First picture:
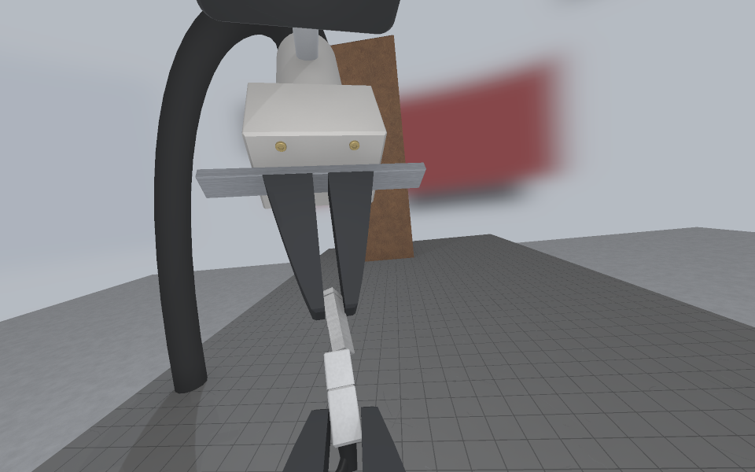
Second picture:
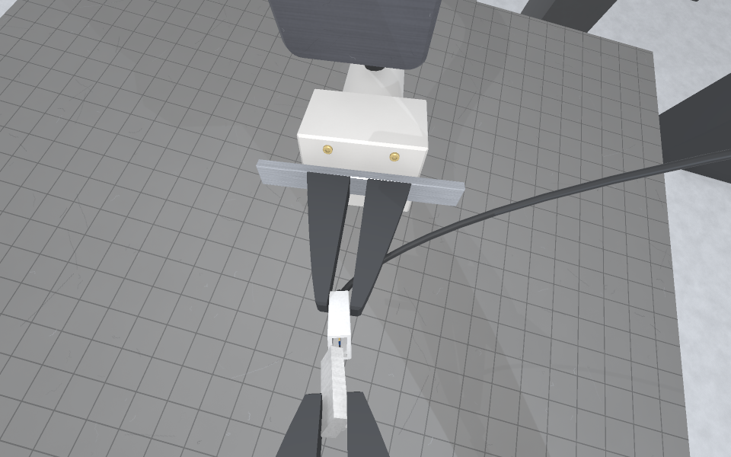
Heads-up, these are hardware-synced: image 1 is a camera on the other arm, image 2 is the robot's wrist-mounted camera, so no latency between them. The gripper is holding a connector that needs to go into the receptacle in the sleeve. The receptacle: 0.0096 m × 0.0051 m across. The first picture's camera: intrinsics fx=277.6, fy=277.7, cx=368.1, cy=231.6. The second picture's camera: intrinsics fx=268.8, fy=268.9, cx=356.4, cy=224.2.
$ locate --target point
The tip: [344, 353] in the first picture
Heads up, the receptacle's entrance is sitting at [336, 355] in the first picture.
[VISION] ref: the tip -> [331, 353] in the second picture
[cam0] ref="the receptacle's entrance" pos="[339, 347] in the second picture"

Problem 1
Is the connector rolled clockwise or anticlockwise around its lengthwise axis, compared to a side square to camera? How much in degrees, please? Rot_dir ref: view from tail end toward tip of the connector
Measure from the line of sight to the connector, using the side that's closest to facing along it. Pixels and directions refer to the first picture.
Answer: 20 degrees clockwise
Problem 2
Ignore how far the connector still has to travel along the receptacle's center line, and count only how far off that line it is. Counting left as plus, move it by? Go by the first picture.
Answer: 2.7 mm
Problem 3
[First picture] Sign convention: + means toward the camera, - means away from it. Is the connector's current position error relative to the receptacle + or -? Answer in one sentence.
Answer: The error is -.
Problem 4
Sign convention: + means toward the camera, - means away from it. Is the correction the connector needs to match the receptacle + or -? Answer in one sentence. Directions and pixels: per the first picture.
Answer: The correction is +.
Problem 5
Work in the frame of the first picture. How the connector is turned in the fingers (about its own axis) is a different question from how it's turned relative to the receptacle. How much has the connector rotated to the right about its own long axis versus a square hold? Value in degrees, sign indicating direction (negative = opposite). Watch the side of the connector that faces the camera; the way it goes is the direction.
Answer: -25
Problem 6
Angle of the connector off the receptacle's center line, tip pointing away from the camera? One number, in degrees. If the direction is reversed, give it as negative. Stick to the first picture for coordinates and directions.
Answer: -5
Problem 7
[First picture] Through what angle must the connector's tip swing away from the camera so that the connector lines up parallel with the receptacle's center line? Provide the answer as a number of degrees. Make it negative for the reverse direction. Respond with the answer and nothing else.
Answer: 5
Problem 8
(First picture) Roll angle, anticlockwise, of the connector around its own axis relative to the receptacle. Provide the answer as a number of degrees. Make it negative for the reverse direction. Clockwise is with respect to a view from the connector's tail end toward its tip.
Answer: -25
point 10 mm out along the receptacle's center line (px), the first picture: [332, 325]
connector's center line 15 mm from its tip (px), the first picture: [336, 313]
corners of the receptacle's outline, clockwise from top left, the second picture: [331, 338], [346, 337], [347, 357], [332, 357]
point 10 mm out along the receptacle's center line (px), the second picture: [339, 373]
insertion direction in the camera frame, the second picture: [-0.06, -0.41, 0.91]
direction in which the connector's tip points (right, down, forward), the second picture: [-0.12, -0.49, 0.86]
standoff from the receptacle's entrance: 0.6 mm
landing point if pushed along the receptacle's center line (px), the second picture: [331, 352]
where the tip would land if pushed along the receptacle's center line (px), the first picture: [344, 355]
